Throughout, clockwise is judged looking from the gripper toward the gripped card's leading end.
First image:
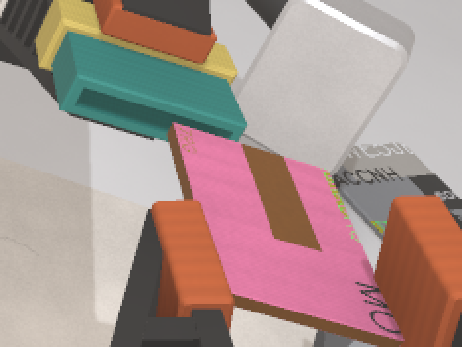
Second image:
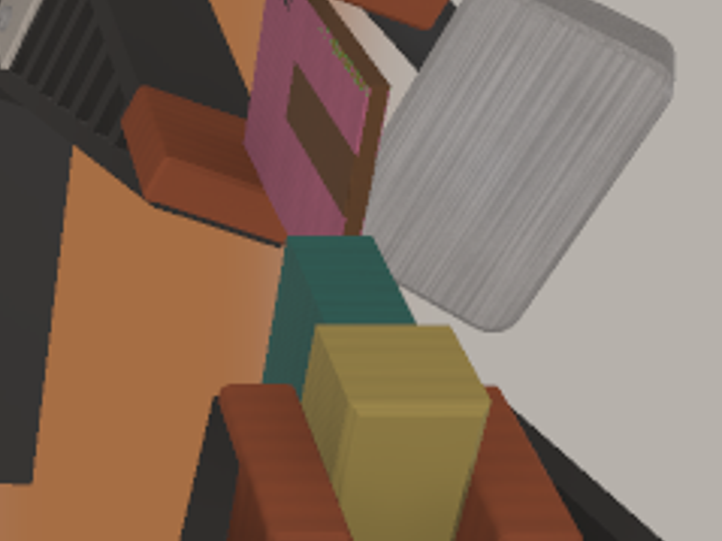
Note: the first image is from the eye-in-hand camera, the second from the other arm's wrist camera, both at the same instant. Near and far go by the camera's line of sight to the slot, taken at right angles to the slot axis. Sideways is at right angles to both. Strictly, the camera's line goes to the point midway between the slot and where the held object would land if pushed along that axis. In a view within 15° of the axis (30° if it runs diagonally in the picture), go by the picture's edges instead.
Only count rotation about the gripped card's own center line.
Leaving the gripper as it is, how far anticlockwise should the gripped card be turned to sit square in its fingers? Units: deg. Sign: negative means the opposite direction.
20
